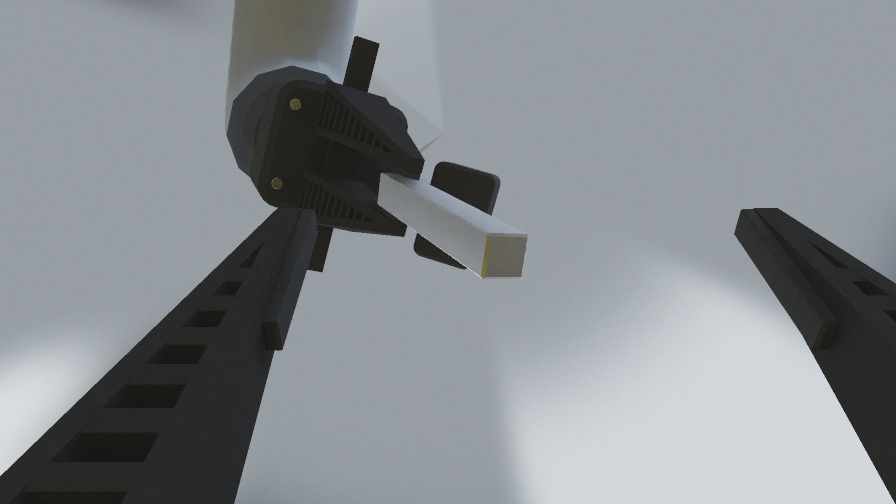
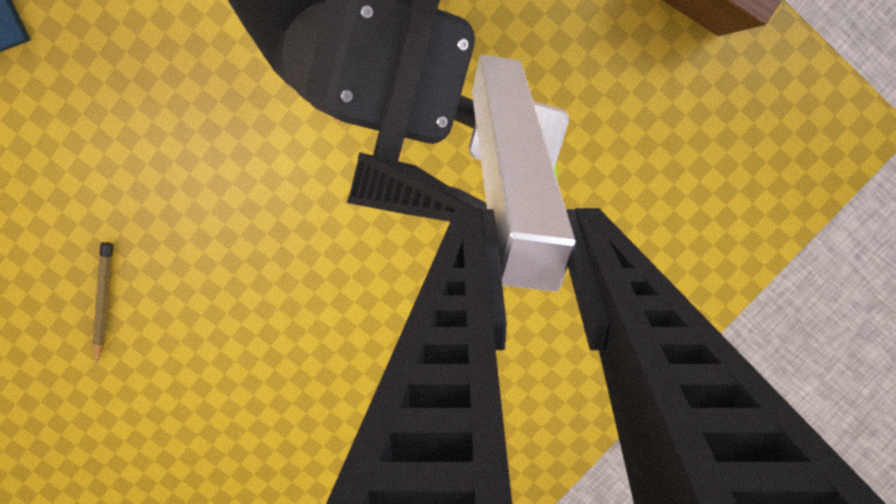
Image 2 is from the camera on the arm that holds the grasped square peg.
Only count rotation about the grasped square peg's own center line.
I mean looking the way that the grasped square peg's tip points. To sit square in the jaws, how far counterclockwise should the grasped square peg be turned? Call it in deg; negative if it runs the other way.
9.6
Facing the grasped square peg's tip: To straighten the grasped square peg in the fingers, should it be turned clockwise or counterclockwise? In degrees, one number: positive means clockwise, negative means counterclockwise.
9.6
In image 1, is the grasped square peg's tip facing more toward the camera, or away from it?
Toward
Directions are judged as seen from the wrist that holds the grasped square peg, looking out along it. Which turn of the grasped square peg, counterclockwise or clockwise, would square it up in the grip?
Counterclockwise
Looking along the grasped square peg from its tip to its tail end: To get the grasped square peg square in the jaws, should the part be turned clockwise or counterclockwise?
Clockwise
